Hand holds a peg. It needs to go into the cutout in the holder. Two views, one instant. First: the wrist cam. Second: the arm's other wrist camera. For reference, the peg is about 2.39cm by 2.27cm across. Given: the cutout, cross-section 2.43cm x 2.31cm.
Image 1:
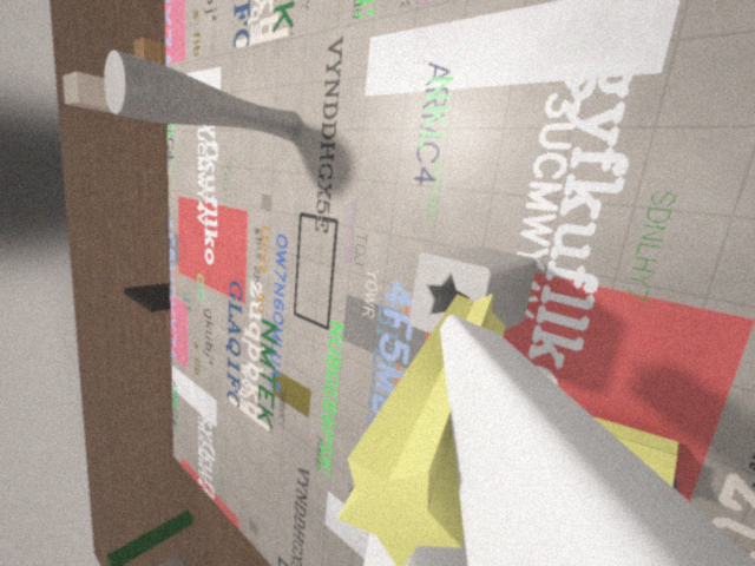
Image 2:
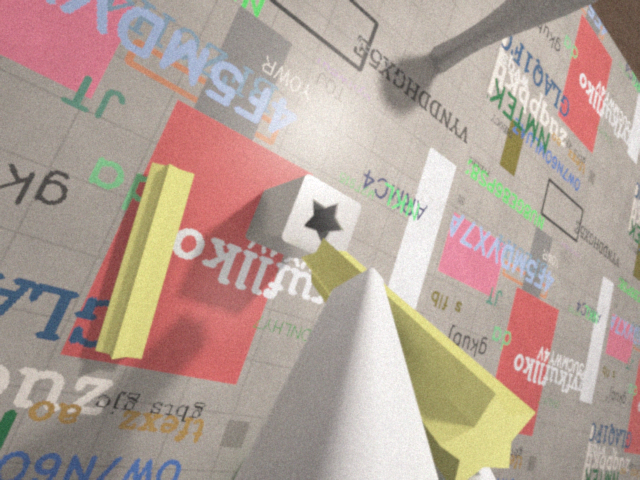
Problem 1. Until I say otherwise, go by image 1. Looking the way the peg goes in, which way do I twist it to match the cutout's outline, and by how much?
Counterclockwise, 23°
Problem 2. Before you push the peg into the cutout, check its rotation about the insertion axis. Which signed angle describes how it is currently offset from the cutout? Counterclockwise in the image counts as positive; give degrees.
-23°
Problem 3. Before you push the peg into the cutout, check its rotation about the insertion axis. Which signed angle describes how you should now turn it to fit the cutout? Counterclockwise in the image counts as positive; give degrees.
+23°
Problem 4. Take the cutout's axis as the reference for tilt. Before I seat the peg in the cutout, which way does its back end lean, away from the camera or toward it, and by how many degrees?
Toward the camera, by 14 degrees.
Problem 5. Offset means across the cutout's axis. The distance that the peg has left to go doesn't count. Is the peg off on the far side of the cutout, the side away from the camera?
No
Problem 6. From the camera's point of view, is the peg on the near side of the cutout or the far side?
The near side.
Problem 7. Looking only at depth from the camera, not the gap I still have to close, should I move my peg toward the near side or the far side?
Toward the far side.
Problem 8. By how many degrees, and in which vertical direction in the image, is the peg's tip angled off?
13° up
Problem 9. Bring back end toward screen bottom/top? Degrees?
Toward screen top, 13°
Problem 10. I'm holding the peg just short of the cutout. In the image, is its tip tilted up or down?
Up
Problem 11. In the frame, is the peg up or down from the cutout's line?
It's down from the line in the frame.
